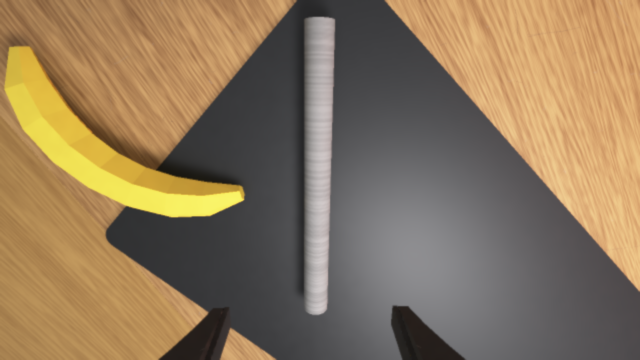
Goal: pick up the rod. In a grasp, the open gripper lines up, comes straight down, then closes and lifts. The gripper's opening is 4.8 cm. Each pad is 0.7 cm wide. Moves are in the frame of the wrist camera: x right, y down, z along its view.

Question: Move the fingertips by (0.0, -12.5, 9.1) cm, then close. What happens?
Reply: It's held firmly, and lifts cleanly.
